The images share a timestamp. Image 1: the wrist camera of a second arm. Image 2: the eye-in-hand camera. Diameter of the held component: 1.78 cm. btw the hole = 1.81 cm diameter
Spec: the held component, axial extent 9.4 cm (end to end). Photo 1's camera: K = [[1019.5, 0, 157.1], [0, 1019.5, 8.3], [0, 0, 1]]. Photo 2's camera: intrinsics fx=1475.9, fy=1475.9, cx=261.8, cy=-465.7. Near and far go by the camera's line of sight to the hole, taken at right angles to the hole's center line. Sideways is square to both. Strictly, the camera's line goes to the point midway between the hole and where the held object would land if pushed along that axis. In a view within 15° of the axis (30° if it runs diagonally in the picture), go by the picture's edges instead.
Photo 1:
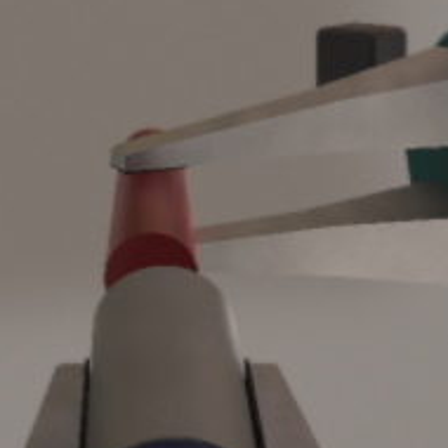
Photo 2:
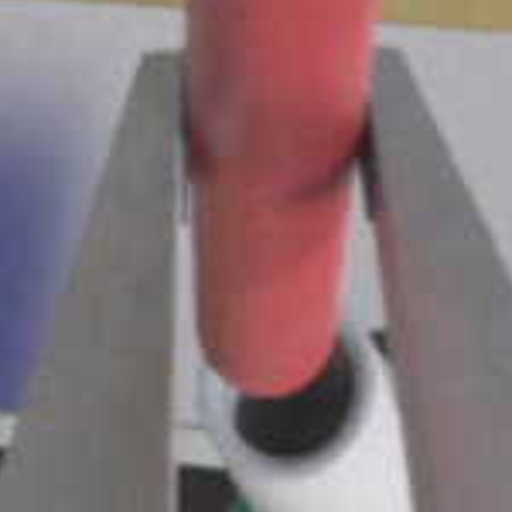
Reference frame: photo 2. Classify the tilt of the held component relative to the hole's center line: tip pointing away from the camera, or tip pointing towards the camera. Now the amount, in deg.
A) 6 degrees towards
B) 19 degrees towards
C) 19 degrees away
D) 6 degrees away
D

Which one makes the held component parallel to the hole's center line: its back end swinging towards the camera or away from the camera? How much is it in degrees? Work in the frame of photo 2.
away, 6 degrees

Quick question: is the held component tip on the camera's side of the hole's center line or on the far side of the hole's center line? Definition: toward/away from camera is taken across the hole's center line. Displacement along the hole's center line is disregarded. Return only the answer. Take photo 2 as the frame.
far side

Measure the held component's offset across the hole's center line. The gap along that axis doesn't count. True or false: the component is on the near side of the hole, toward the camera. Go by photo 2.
False

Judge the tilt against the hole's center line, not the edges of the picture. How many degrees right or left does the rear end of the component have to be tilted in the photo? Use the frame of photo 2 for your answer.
10° left.

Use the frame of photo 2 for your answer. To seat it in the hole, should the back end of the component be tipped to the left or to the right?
left

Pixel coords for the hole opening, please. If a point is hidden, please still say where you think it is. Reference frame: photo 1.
(163, 327)

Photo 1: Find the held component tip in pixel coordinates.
(151, 278)

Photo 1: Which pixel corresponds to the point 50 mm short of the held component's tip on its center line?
(151, 203)

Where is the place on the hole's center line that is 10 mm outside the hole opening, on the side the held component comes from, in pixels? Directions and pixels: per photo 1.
(161, 295)

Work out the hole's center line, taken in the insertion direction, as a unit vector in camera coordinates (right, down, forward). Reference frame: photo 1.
[0.03, 0.29, -0.96]

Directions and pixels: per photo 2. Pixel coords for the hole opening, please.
(286, 378)

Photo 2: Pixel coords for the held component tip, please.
(265, 318)

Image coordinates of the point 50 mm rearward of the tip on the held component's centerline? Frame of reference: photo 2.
(273, 133)

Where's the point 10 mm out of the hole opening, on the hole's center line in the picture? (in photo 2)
(273, 350)

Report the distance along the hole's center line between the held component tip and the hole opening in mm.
16 mm

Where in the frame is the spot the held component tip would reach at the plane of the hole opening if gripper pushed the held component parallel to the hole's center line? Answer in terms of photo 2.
(286, 364)

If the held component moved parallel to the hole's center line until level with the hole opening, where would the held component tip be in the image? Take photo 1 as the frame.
(153, 327)

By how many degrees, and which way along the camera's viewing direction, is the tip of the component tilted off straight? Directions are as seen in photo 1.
11° toward the camera
